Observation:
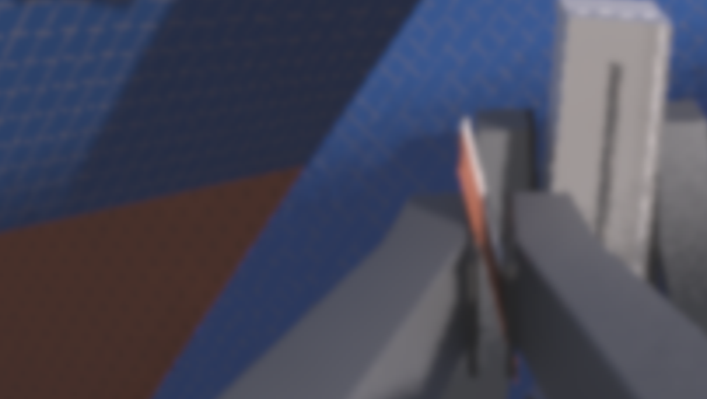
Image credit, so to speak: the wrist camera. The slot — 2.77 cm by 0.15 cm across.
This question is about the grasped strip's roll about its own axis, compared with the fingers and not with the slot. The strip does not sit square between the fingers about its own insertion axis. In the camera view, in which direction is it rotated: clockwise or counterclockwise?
Counterclockwise
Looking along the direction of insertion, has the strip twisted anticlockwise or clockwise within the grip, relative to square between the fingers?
anticlockwise
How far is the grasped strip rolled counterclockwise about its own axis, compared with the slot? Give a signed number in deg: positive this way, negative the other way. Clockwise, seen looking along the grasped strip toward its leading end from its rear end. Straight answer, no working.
18.1
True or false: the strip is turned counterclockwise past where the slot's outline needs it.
True
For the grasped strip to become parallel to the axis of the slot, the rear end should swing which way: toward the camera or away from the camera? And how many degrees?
0.1 deg away
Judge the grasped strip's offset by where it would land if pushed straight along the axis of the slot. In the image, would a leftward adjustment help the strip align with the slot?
No
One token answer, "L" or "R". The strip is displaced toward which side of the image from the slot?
L
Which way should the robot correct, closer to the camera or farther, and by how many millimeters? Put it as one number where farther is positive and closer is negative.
-2.7 mm
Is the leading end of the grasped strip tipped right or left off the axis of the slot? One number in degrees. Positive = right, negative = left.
0.0
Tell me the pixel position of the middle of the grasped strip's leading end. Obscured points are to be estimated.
x=488, y=208
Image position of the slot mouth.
x=606, y=167
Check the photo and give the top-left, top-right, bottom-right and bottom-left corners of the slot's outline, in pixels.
x=610, y=65, x=622, y=66, x=601, y=265, x=591, y=265
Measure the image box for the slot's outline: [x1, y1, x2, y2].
[591, 65, 622, 265]
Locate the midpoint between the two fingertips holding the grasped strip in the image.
x=490, y=242
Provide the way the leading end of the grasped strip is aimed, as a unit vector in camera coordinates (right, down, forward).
[0.01, -0.23, 0.97]
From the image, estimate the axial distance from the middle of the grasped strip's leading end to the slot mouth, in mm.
0.2
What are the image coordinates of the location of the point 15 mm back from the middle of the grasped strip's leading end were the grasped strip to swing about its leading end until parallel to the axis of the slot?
x=489, y=243
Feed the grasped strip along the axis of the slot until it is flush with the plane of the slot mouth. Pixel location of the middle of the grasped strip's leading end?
x=488, y=207
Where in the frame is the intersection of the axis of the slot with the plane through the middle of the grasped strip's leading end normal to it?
x=606, y=168
